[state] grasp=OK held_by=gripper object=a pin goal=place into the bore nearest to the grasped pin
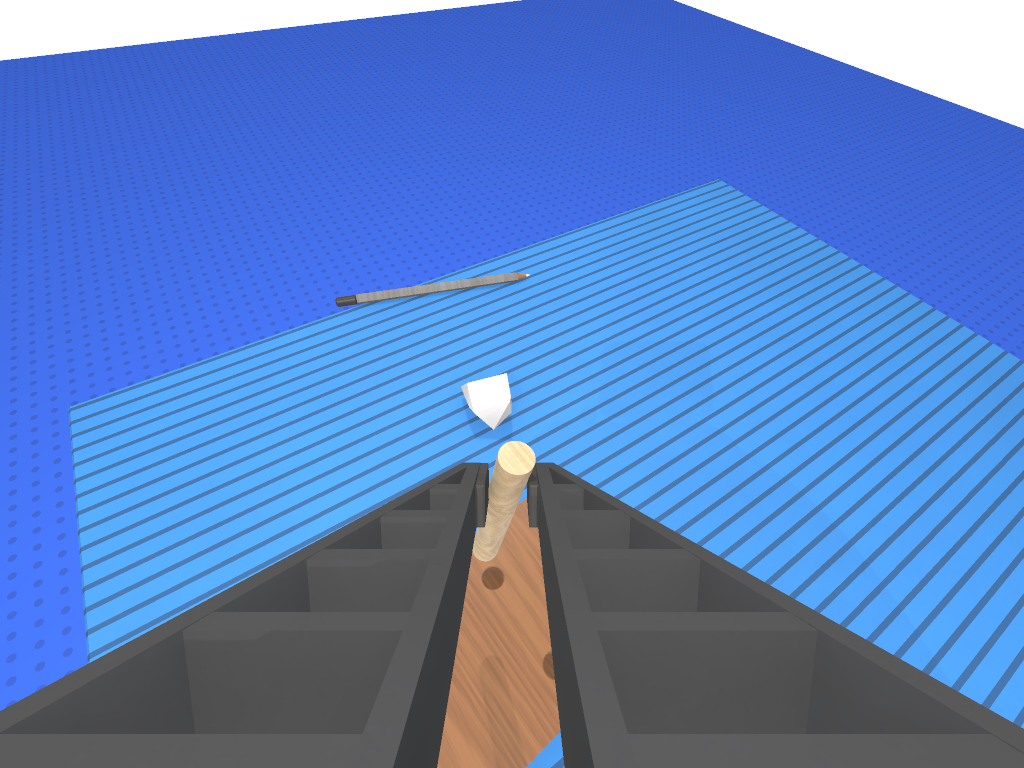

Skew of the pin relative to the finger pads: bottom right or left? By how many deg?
Left, 9°
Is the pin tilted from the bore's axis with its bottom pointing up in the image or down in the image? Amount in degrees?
0°
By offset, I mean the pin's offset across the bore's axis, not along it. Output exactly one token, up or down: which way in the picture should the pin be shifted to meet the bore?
up
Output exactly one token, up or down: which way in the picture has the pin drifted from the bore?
down
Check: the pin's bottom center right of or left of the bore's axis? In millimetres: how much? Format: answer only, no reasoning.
Left, 3.2 mm
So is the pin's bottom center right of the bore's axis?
No
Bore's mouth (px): (493, 577)
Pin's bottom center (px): (485, 548)
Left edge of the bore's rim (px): (482, 577)
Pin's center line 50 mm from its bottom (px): (506, 488)
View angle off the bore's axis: 14°
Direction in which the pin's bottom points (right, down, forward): [-0.16, 0.60, 0.79]
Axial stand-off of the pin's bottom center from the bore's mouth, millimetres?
Hard to tell when looking along the axis: roughly 33 to 55 mm. A side view would settle it.
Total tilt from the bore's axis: 7°
